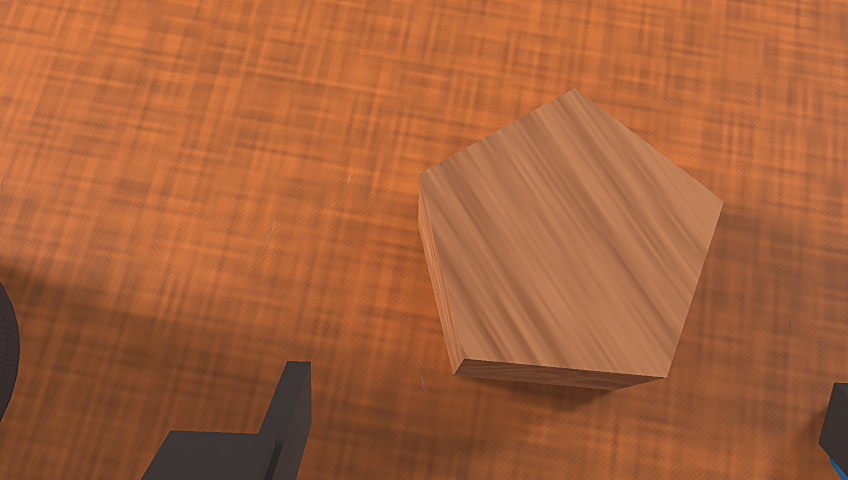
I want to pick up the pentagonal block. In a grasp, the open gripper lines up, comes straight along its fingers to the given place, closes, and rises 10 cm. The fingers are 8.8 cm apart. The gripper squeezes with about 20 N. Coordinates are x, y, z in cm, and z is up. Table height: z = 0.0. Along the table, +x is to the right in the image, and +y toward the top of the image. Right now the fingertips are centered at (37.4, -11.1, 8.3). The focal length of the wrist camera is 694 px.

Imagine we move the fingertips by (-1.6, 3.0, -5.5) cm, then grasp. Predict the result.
A finger hits the pentagonal block on the way in.

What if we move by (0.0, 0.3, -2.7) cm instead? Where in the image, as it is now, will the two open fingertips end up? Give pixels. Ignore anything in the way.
(330, 384) and (747, 400)
